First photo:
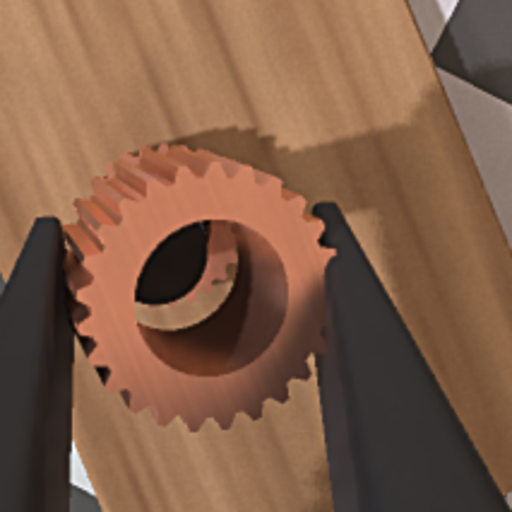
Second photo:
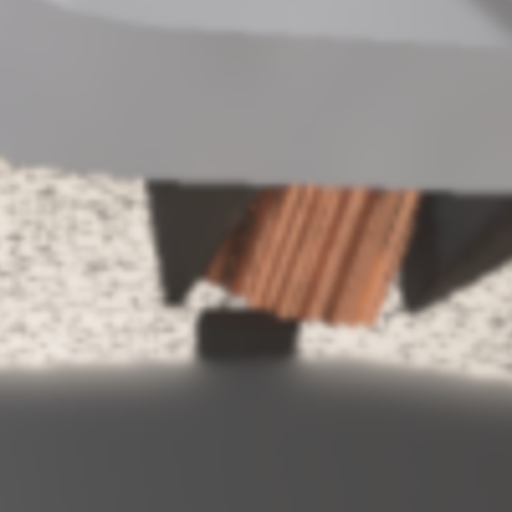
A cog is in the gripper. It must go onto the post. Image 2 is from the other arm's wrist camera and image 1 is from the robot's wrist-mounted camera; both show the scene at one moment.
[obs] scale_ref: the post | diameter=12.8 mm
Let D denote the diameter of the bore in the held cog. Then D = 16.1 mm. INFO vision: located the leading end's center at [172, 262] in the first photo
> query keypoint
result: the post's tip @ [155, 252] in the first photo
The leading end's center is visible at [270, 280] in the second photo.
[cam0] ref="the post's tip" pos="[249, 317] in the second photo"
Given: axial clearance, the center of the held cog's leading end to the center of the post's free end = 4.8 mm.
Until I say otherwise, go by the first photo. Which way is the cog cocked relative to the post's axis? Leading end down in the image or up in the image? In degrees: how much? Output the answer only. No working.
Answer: up, 5 degrees
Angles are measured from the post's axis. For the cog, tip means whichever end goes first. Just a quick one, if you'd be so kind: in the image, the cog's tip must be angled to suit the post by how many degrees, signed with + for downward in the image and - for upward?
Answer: +5°
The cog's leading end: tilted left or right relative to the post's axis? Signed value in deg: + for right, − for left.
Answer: -13
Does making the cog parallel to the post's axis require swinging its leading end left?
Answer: no
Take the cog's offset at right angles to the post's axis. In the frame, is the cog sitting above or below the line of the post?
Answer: Below
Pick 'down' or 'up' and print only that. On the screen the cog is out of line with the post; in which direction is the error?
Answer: down
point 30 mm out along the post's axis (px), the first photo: [147, 281]
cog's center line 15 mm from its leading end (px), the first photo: [202, 289]
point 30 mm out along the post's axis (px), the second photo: [272, 71]
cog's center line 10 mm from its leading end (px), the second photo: [298, 204]
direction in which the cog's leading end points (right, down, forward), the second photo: [-0.33, 0.91, 0.25]
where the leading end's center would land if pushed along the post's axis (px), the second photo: [267, 319]
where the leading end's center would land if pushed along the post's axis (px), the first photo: [172, 258]
